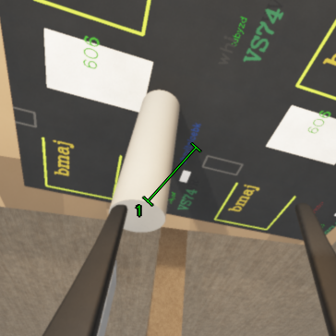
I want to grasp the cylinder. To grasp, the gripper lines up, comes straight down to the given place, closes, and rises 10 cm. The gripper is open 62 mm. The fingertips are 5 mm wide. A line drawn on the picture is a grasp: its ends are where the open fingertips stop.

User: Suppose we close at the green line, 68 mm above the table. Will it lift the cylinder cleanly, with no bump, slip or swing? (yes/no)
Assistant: no
